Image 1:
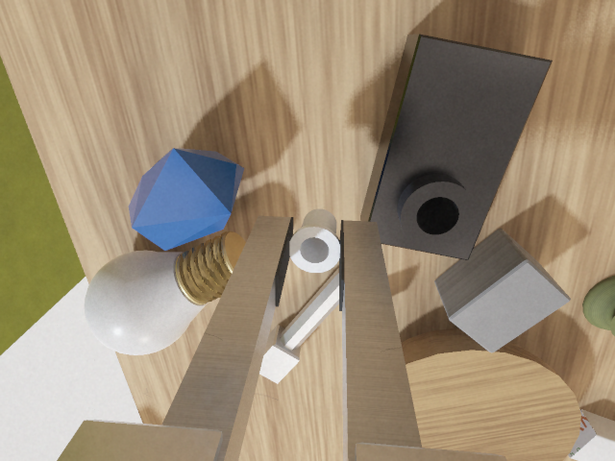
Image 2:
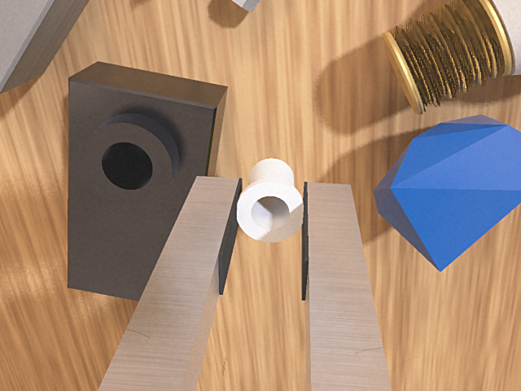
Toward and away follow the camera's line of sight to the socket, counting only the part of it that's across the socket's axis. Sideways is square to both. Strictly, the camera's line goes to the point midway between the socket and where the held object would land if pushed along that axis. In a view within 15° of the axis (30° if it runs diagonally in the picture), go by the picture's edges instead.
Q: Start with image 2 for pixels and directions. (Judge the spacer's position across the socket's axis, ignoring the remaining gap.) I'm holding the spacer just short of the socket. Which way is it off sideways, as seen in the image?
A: Right.
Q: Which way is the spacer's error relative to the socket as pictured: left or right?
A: Right
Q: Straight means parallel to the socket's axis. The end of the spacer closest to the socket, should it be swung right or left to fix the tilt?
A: It should be swung right.
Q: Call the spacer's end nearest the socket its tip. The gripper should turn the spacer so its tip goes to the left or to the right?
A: So the tip goes to the right.
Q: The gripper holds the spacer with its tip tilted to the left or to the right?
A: The tip is tilted to the left.
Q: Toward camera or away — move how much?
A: 19.8 mm away from the camera.
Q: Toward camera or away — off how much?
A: 19.8 mm toward the camera.
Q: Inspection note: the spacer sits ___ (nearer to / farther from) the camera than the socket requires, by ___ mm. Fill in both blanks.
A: Nearer to, 19.8 mm
